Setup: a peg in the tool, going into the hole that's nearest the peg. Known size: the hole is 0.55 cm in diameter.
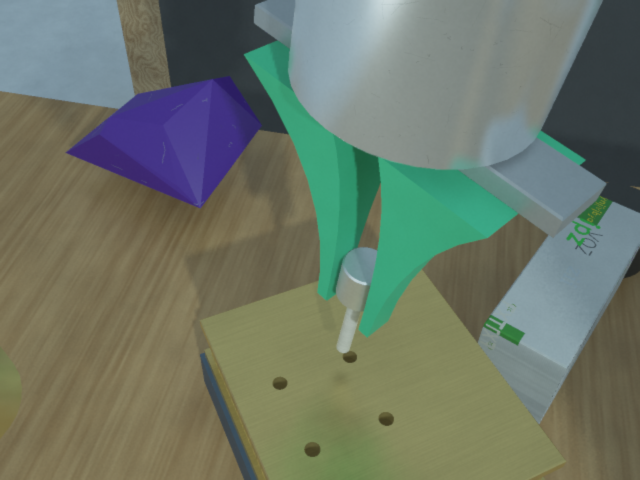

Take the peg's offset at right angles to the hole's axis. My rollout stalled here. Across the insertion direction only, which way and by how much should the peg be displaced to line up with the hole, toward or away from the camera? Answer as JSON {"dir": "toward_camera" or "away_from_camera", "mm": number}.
{"dir": "away_from_camera", "mm": 3}
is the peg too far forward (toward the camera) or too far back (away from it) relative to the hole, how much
too far forward, 3 mm
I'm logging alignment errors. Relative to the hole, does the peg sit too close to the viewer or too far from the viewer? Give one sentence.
It sits too close to the viewer.
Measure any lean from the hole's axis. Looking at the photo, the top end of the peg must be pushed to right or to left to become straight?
left
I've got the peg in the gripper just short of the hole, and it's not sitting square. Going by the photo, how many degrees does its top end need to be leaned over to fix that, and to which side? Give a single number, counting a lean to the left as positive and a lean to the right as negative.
6°
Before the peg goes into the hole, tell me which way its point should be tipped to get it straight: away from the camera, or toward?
Toward
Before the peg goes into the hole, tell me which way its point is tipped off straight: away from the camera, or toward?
Away
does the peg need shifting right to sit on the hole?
yes
